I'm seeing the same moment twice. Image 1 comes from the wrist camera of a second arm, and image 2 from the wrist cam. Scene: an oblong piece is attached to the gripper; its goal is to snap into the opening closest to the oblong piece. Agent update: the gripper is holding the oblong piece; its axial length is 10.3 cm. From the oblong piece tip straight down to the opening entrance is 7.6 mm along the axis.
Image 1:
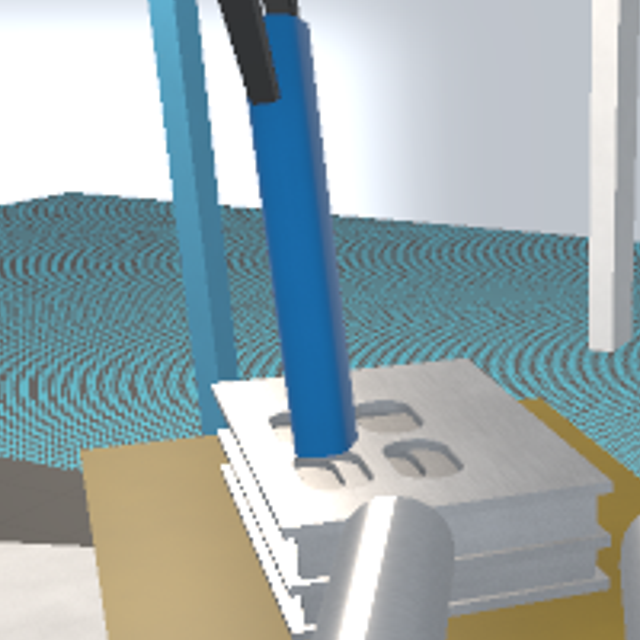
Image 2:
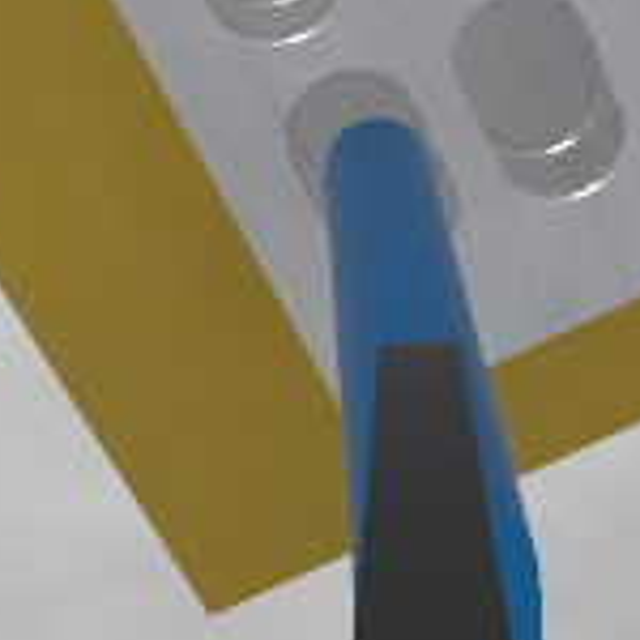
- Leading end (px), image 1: (327, 446)
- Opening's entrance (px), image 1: (332, 469)
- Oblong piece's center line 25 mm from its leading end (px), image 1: (315, 351)
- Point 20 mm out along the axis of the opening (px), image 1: (326, 397)
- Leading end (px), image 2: (381, 219)
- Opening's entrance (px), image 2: (375, 176)
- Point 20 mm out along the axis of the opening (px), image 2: (395, 242)
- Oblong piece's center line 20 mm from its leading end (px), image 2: (389, 272)
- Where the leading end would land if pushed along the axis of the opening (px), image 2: (373, 195)
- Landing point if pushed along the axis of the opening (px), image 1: (329, 473)
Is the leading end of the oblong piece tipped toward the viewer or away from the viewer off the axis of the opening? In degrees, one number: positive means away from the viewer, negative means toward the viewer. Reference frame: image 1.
-8
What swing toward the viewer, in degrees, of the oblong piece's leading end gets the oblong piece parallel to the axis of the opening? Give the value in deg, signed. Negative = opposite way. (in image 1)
-8
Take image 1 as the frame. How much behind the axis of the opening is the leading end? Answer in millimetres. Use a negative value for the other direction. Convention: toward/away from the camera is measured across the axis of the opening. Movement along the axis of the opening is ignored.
-2.7
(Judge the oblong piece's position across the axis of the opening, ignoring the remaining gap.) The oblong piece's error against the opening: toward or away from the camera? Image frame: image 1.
Toward
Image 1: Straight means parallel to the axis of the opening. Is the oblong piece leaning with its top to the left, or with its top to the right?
Top to the left
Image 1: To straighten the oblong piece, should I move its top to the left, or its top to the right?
Top to the right
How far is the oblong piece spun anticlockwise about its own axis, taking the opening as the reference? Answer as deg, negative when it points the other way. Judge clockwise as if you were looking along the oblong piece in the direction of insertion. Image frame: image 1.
-21
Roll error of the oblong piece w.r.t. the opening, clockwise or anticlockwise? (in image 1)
Clockwise
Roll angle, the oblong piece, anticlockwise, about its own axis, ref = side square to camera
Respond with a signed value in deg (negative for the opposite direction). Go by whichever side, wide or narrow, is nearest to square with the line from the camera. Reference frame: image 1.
-12
